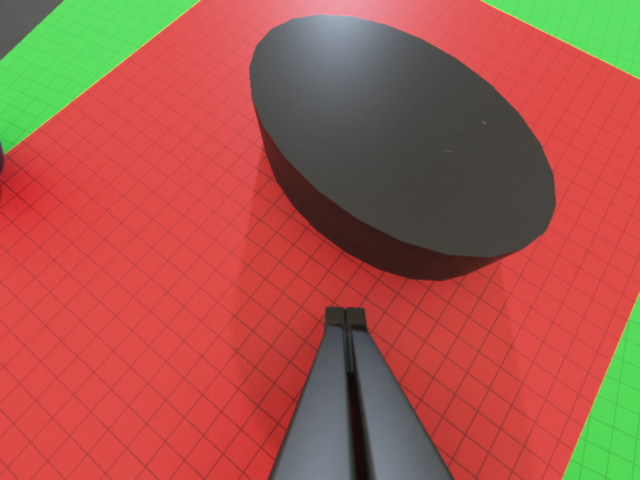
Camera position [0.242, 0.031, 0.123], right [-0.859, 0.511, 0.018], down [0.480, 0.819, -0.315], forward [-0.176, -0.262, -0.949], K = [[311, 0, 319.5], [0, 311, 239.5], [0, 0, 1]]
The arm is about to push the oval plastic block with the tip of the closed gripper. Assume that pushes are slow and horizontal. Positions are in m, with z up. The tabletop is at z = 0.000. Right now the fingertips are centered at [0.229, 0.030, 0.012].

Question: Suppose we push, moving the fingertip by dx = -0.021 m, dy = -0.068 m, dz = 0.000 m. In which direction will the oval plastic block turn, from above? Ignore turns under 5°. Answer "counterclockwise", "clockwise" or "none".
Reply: clockwise
